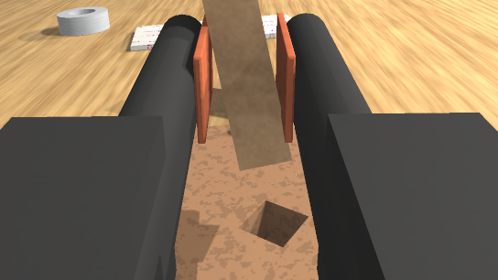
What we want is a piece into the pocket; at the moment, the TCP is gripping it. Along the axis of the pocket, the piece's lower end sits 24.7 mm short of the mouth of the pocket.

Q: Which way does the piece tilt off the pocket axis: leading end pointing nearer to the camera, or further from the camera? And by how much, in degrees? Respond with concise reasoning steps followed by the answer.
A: If it were straight, the piece would be seen about 59° from end-on
It's seen about 75° from end-on
Its back end leans 75 - 59 = 16° further from the camera, so its leading end points nearer to the camera
Answer: 16 degrees nearer
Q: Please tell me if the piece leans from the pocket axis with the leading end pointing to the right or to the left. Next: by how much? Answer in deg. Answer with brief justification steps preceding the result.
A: Leading end at (265, 158)
30 mm back along its center line: (243, 56)
If it were straight, that would be at (261, 59)
The difference has a component of 18.8 px to the left
At about 3.65 px/mm, that's 18.8 / 3.65 = 5.2 mm
Its back end leans asin(5.2 / 30) = 10° that way, so its leading end points to the right
Answer: 10 degrees right
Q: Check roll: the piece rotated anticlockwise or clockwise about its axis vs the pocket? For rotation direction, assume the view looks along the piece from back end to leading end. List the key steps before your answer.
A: Across its leading end, its midline runs from (240, 163) to (290, 153)
Matched to the pocket, that would run from (245, 158) to (286, 158)
So it's rolled about 35° anticlockwise
Answer: anticlockwise
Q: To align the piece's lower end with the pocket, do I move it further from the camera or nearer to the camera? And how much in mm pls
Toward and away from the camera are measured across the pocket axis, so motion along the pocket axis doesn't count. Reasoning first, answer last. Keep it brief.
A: Leading end at (265, 158), pocket at (273, 222)
Gap along the axis ≈ 24.7 mm
Pushed straight in, it lands at (268, 229)
Its miss has a component of 7.3 px nearer to the camera
Scale that way ≈ 2.18 px/mm
Offset = 7.3 / 2.18 = 3.3 mm
Answer: 3.3 mm further
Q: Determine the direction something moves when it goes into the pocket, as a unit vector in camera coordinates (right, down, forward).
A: [0.05, 0.95, 0.32]
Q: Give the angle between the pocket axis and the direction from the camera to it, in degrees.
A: 51
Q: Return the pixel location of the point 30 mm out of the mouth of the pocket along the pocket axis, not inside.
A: (270, 136)
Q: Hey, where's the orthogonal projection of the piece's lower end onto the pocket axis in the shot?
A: (271, 152)
